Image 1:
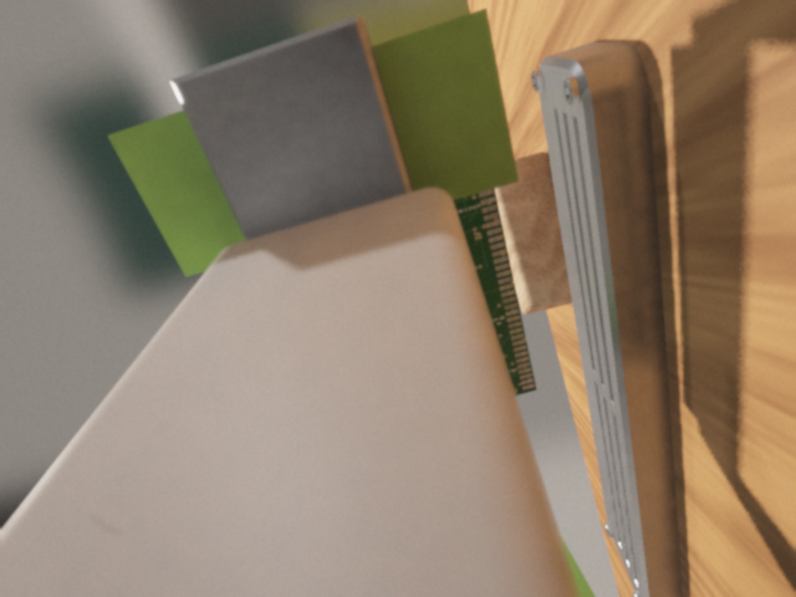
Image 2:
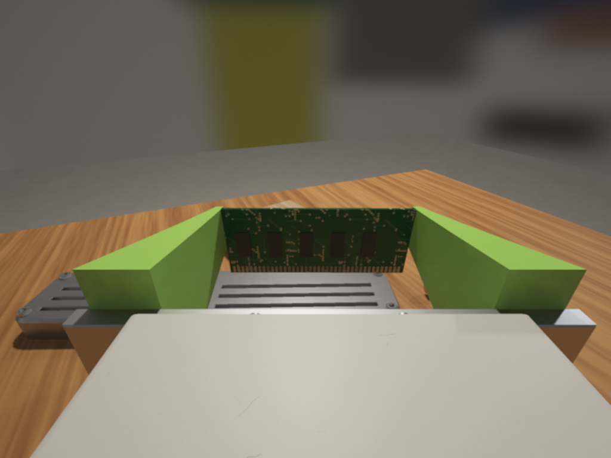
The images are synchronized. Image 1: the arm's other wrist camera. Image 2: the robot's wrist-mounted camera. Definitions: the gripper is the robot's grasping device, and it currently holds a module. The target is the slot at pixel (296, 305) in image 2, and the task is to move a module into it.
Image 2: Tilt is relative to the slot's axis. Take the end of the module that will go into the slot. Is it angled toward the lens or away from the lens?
Away from the lens
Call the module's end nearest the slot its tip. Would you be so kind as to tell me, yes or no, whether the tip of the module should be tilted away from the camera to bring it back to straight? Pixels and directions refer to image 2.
No
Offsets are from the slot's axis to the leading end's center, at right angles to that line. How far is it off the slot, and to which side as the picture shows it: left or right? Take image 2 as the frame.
10.0 mm to the right
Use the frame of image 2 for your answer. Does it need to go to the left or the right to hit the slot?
left
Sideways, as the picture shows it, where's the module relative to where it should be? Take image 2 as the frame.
Too far right
